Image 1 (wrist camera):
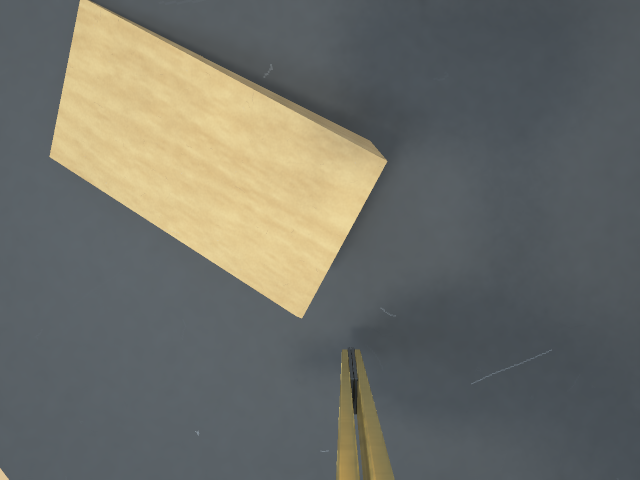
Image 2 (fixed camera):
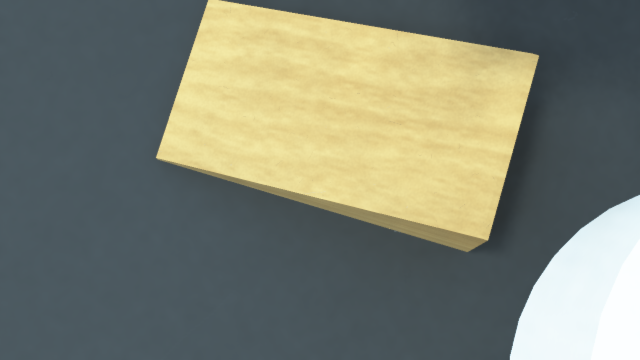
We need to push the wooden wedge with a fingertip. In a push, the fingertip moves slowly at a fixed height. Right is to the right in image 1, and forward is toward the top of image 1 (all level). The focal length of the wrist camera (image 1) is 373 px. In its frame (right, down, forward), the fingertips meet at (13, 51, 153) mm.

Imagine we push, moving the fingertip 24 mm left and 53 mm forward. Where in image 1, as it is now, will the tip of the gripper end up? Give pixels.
(287, 245)

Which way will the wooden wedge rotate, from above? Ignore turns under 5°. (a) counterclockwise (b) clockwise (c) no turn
c
